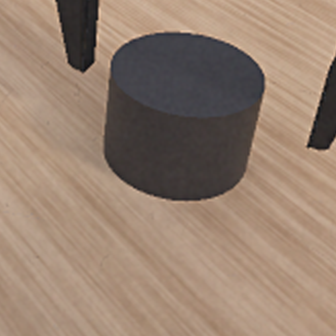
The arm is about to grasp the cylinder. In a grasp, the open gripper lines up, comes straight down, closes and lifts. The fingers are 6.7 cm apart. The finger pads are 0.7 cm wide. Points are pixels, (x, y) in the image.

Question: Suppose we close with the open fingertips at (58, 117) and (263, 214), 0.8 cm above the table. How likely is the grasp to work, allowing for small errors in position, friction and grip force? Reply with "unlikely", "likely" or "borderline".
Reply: borderline
